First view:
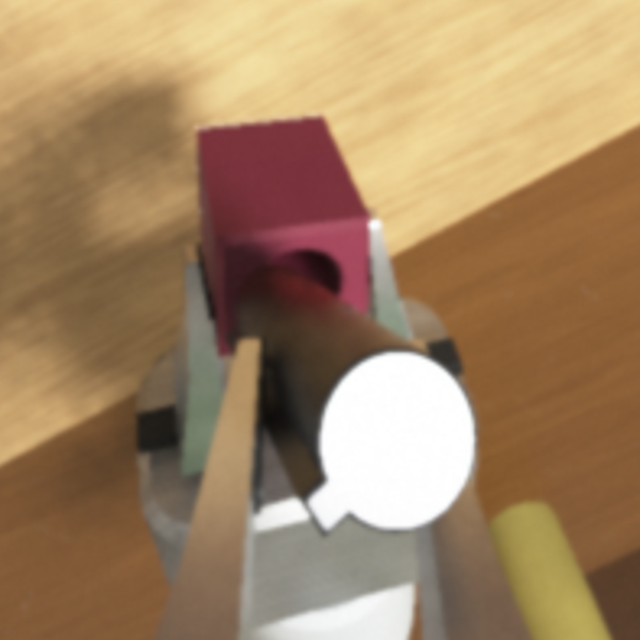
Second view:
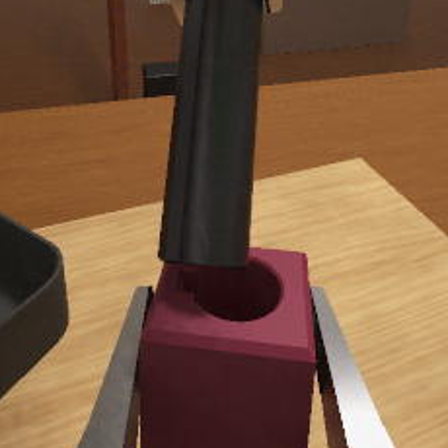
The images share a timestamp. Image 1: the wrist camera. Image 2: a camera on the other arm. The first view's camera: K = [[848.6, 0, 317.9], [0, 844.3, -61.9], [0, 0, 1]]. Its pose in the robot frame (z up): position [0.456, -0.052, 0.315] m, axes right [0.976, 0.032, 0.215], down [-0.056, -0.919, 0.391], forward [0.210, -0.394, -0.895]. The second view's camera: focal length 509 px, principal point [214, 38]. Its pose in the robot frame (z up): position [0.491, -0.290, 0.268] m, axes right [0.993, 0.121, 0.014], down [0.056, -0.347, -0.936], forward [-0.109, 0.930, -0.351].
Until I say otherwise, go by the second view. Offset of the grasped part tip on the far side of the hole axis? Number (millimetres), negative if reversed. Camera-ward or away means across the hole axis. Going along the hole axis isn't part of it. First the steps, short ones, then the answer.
The second view: tip at [209, 264], hole at [236, 284]
The first view: tip at [273, 307], hole at [298, 289]
Let g be the gap along the axis, d the offset away from the second view's camera, and s the offset to the right in the second view
s ≈ -6.5 mm
In the second view it looks 3.7 mm out along the axis: 0.76 g + 0.64 d + 0.02 s = 3.7
In the first view it looks 1.8 mm out along the axis: 0.66 g - 0.74 d + 0.12 s = 1.8
Solving: g = 4.6 mm, d = 0.6 mm
Answer: +0.6

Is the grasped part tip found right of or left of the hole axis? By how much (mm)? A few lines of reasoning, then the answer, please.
Tip at [209, 264], hole at [236, 284]
Gap along the axis ≈ 4.6 mm
Pushed straight in, it lands at [208, 281]
Its miss has a component of 28.3 px left
Scale that way ≈ 4.36 px/mm
Offset = 28.3 / 4.36 = 6.5 mm
Answer: 6.5 mm left

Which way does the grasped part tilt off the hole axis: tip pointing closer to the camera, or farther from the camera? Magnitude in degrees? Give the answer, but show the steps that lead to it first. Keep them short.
If it were straight, the grasped part would be seen about 52° from end-on
It's seen about 84° from end-on
Its back end leans 84 - 52 = 32° farther from the camera, so its tip points closer to the camera
Answer: 32° closer

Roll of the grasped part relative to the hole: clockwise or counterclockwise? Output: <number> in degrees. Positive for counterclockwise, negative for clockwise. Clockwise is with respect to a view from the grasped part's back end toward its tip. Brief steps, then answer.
Across its tip, its midline runs from [169, 262] to [246, 265]
Matched to the hole, that would run from [167, 259] to [251, 268]
So it's rolled about 31° counterclockwise
Answer: +31

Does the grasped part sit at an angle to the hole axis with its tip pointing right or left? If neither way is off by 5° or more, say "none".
none

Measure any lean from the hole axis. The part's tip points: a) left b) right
a
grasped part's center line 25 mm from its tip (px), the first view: [291, 326]
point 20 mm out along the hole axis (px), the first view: [318, 355]
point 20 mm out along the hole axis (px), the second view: [240, 207]
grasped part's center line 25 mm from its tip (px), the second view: [218, 152]
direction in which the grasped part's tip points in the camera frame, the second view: [-0.08, 0.95, -0.31]
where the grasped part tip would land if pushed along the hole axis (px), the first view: [270, 293]

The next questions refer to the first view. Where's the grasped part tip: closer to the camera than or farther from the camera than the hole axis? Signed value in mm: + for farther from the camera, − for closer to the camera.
-1.4

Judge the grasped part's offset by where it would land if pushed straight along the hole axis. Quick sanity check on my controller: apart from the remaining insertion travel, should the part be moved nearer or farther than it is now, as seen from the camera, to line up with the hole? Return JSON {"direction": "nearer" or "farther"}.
{"direction": "farther"}
